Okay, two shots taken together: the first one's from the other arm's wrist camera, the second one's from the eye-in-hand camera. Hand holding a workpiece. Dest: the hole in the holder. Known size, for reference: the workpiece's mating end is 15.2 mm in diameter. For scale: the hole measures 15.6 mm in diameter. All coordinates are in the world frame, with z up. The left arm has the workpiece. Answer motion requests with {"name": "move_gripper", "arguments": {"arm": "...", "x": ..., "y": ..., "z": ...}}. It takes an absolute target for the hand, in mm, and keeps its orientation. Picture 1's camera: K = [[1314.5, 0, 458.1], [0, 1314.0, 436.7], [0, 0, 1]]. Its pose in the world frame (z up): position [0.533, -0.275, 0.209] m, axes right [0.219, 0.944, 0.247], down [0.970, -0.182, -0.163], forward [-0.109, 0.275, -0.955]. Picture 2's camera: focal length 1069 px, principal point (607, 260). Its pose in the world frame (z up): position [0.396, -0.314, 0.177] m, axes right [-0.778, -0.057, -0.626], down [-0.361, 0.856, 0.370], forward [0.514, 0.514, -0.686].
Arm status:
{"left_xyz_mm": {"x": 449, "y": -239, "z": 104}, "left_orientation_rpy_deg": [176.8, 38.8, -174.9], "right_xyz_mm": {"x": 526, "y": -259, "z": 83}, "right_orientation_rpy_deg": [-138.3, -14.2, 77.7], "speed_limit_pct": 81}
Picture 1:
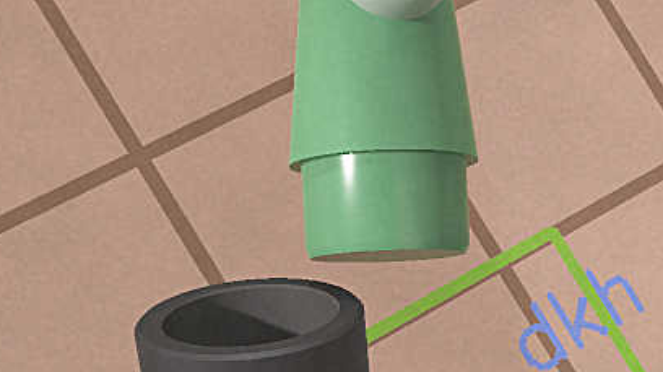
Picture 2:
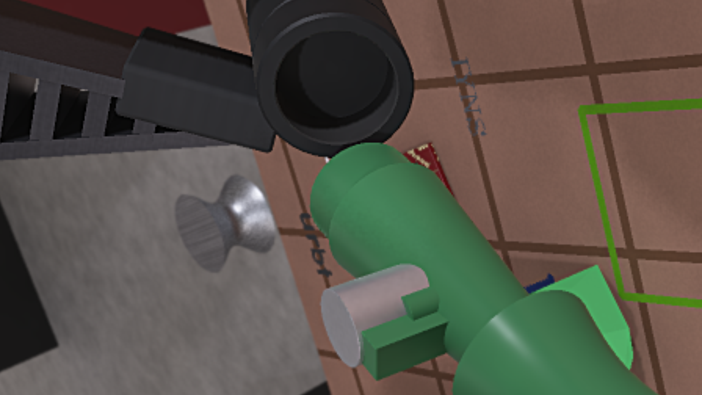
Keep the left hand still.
{"name": "move_gripper", "arguments": {"arm": "left", "x": 449, "y": -239, "z": 104}}

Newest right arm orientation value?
[-138.3, -14.2, 77.7]

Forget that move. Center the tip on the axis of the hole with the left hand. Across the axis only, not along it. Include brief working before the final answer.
Now at {"x": 449, "y": -239, "z": 104}
Move by {"x": 1, "y": -14, "z": 1}
x: 449 + 1 = 450
y: -239 - 14 = -253
z: 104 + 1 = 105
Answer: {"name": "move_gripper", "arguments": {"arm": "left", "x": 450, "y": -253, "z": 105}}
